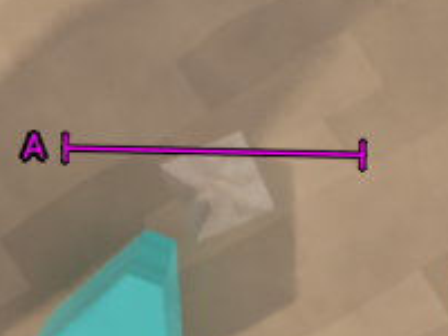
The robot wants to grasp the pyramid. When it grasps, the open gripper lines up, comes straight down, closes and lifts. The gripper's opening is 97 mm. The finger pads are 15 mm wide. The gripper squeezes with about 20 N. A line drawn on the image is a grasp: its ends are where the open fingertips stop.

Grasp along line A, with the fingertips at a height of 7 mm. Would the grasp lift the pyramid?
No
